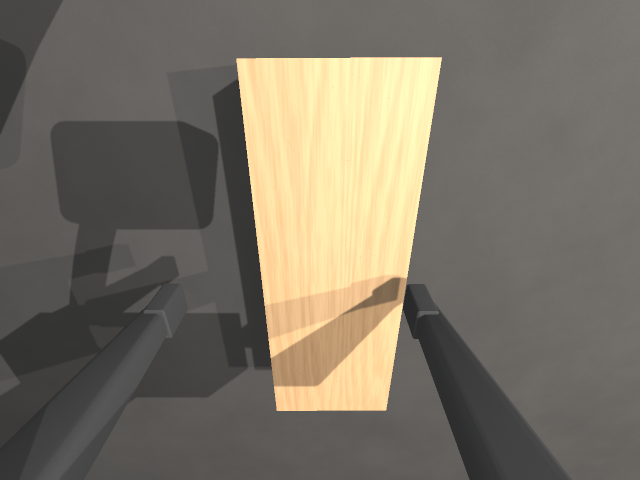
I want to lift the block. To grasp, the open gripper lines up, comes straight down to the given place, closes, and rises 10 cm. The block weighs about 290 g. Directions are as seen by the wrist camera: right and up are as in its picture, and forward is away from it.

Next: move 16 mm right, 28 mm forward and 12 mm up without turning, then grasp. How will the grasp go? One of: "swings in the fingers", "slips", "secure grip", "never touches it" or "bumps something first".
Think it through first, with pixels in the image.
Open fingertips: (241, 262) and (420, 262)
Their height above the table: 24 mm
Way in: clear.
The fingers overlap it by 21 mm from their tips.
Width at the pads: 61 mm
Once gripped, the pads press on it head-on.
Weight: about 290 g
Center of mass: (332, 260), 1 mm horizontally from the middle of where it's gripped
The pads can hold that.
Answer: secure grip

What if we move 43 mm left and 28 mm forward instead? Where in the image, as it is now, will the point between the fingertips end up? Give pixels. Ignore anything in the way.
(212, 286)

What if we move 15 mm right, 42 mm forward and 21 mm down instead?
(328, 321)
